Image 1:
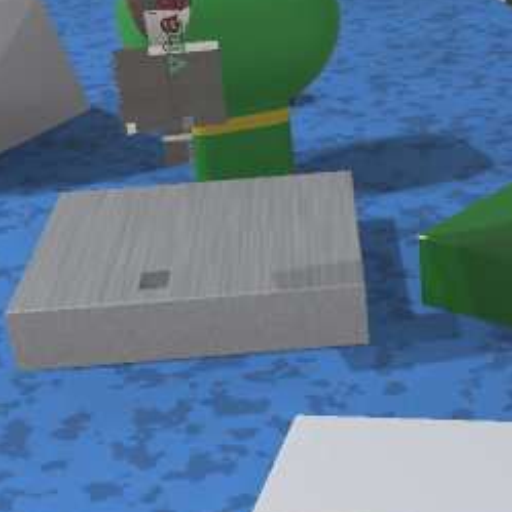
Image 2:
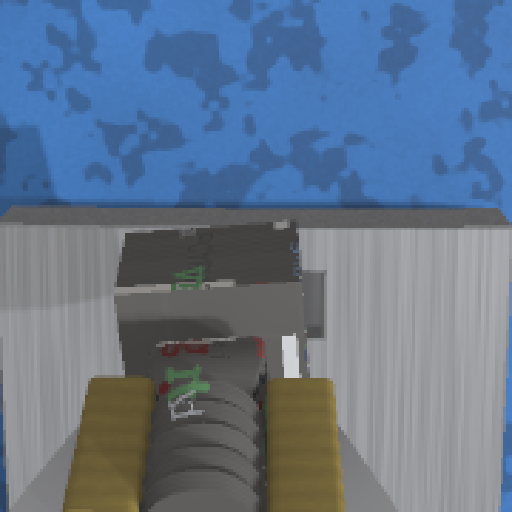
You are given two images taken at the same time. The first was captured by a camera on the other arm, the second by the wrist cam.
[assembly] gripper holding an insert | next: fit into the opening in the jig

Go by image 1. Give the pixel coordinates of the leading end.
[181, 162]

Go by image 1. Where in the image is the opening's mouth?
[155, 278]

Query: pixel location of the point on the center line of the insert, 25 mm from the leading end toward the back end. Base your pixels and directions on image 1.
[161, 11]

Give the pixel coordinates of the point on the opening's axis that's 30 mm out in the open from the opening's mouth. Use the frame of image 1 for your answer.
[129, 123]

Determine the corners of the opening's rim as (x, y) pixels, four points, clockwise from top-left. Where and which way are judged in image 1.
[143, 270], [170, 268], [166, 287], [138, 289]

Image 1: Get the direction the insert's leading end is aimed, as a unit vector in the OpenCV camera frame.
[0.09, 0.95, 0.30]

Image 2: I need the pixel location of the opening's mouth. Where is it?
[303, 306]

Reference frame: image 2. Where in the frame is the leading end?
[221, 280]

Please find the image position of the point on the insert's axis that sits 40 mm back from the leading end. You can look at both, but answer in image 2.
[210, 504]

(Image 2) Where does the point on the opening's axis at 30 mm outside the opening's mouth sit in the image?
[308, 382]

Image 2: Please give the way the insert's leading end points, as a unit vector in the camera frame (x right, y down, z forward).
[0.00, -0.29, 0.96]

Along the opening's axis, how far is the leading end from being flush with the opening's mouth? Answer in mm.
25 mm

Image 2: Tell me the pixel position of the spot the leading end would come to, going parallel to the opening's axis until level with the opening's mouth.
[230, 229]

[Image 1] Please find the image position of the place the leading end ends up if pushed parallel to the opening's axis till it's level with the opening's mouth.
[200, 296]

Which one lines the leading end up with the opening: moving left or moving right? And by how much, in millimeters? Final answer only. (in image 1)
left, 8 mm

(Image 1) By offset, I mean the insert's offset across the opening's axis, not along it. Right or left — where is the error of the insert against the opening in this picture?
Right

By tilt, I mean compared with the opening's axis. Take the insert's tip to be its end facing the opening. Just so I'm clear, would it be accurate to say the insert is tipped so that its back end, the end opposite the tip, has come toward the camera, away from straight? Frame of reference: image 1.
No

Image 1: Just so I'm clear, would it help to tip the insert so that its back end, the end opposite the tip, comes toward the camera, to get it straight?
Yes

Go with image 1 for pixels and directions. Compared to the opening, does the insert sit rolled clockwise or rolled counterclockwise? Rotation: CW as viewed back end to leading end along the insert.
counterclockwise

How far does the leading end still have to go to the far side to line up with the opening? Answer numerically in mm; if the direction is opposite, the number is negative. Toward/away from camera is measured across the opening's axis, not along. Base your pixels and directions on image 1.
11
